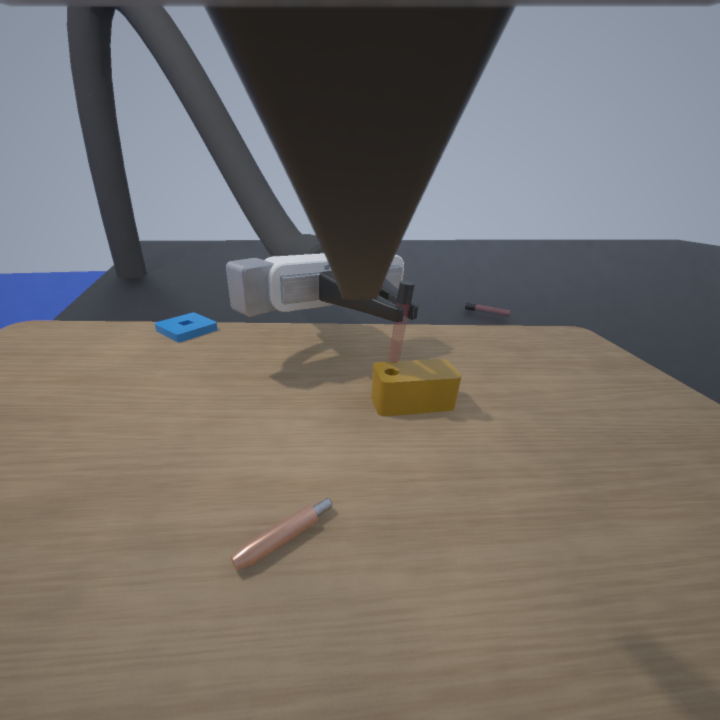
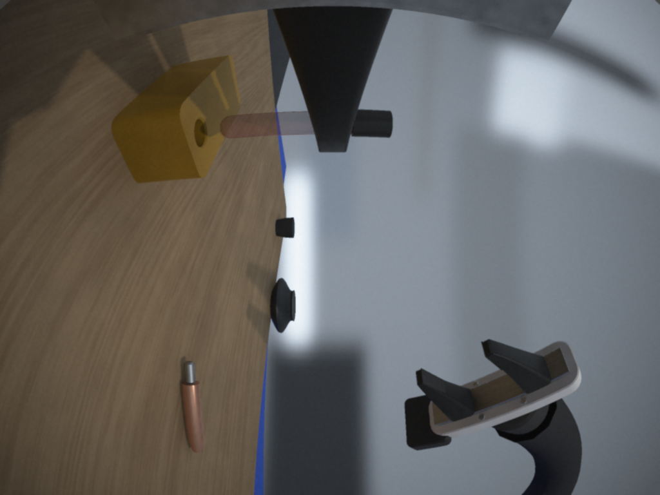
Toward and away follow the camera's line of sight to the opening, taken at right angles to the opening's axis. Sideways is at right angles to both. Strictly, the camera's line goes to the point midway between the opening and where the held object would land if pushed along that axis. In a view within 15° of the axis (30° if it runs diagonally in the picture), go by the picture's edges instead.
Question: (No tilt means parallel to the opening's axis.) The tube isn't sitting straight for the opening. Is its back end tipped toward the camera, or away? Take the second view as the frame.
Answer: Away
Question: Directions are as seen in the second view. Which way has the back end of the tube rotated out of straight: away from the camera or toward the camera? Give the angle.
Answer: Away from the camera, 3.2°
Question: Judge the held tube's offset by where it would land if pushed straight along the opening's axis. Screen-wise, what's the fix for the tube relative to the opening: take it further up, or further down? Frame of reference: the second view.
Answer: Take it further down on the screen.
